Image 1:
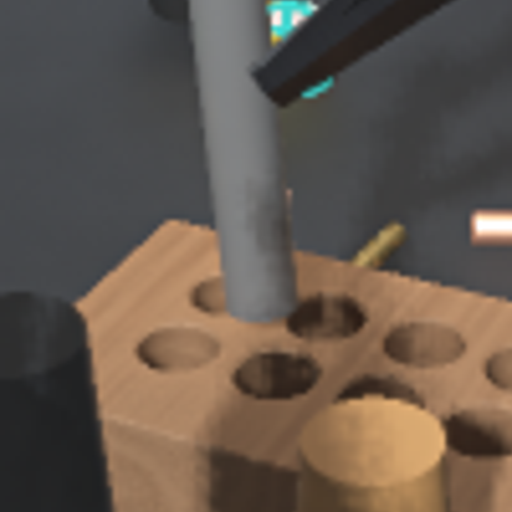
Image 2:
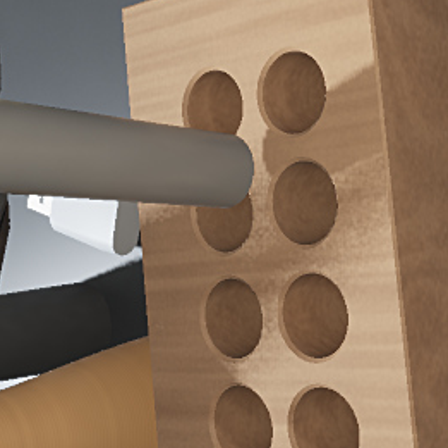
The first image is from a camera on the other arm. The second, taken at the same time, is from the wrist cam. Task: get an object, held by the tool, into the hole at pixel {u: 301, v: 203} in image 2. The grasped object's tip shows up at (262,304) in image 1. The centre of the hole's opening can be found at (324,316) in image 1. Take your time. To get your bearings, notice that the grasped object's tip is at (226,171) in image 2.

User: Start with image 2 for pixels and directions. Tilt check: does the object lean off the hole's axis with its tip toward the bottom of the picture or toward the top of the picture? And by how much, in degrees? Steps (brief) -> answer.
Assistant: Tip at (226,171)
30 mm back along its center line: (75,154)
If it were straight, that would be at (73,174)
The difference has a component of 19.6 px toward the top of the picture
At about 7.34 px/mm, that's 19.6 / 7.34 = 2.7 mm
Its rear end leans asin(2.7 / 30) = 5° that way, so its tip points toward the bottom of the picture
Answer: down, 5 degrees

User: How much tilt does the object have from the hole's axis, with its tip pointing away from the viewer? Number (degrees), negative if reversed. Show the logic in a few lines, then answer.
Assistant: If it were straight, the object would be seen about 44° from end-on
It's seen about 43° from end-on
Its rear end leans 44 - 43 = 1° toward the viewer, so its tip points away from the viewer
Answer: +1

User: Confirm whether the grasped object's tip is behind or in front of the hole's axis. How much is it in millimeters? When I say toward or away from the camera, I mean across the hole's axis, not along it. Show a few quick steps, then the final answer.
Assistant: Image 2: tip at (226,171), hole at (301,203)
Image 1: tip at (262,304), hole at (324,316)
Let g be the gap along the axis, d the offset away from image 2's camera, and s the offset downward in image 2
s ≈ -5.6 mm
In image 2 it looks 11.7 mm out along the axis: 0.64 g + 0.77 d + 0.02 s = 11.7
In image 1 it looks 2.2 mm out along the axis: 0.83 g - 0.47 d - 0.28 s = 2.2
Solving: g = 6.4 mm, d = 10.0 mm
Answer: behind, 10.0 mm

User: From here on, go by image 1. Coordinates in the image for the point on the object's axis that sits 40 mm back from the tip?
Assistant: (236,74)

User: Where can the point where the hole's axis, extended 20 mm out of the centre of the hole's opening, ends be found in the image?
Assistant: (322,211)

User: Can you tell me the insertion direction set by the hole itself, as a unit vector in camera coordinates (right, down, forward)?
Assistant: [-0.01, 0.90, 0.44]

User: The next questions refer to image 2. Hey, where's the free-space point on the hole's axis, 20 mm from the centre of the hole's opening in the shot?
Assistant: (212,208)

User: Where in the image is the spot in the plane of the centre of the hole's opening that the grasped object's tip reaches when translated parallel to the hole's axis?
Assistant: (253,170)

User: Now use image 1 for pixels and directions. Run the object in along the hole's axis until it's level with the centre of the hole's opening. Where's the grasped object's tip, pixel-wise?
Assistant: (263,337)
